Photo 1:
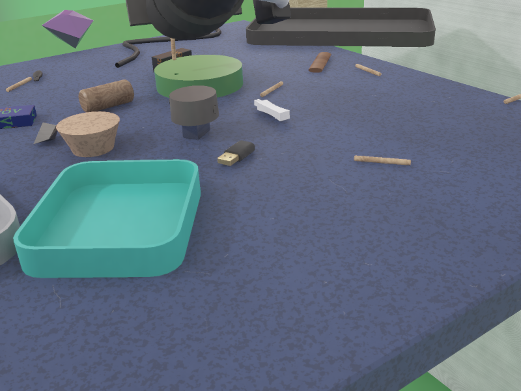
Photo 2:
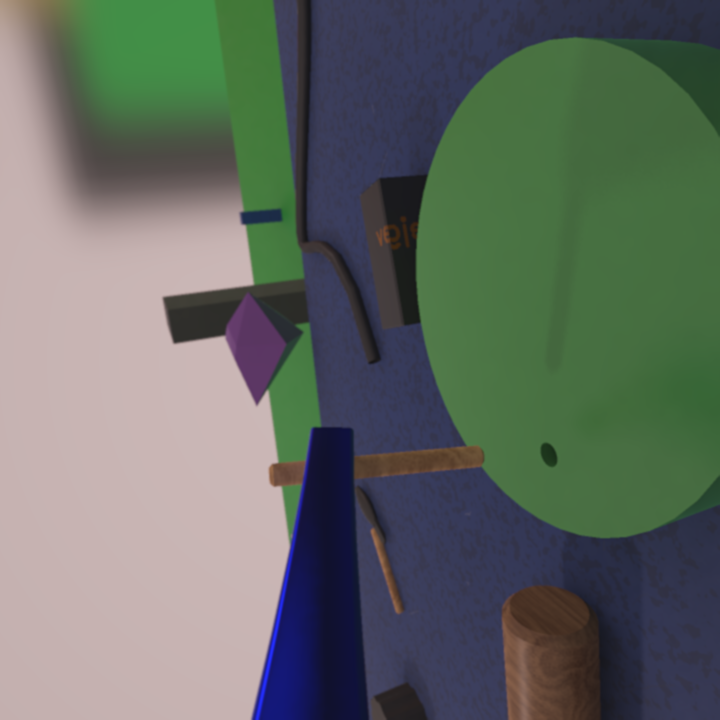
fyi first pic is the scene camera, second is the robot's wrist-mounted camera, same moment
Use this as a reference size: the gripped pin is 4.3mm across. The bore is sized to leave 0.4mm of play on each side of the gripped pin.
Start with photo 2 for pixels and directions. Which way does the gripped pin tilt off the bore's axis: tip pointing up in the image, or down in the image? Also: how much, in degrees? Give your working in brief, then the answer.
Tip at (481, 455)
30 mm back along its center line: (335, 469)
If it were straight, that would be at (343, 494)
The difference has a component of 26.2 px up in the image
At about 5.45 px/mm, that's 26.2 / 5.45 = 4.8 mm
Its rear end leans asin(4.8 / 30) = 9° that way, so its tip points down in the image
Answer: down, 9°
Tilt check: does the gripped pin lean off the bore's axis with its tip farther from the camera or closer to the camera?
closer
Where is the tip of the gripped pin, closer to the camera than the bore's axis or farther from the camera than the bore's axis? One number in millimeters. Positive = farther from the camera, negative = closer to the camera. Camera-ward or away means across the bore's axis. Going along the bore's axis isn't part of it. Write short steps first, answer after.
Photo 2: tip at (481, 455), bore at (548, 454)
Photo 1: tip at (174, 60), bore at (176, 74)
Let g be the gap along the axis, d the offset away from photo 2's camera, and s the offset downward in photo 2
s ≈ -3.4 mm
In photo 2 it looks 12.4 mm out along the axis: 0.81 g + 0.59 d + 0.01 s = 12.4
In photo 1 it looks -0.4 mm across the axis (right is positive): -0.83 d - 0.55 s = -0.4
Solving: g = 13.4 mm, d = 2.7 mm
Answer: 2.7
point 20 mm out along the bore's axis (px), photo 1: (174, 54)
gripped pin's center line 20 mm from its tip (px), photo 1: (172, 39)
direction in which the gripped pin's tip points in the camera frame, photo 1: [0.04, 0.95, 0.32]
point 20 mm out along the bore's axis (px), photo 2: (464, 479)
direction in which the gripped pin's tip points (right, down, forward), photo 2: [0.97, -0.05, 0.22]
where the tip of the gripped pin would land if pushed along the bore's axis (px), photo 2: (535, 440)
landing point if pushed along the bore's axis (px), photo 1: (175, 72)
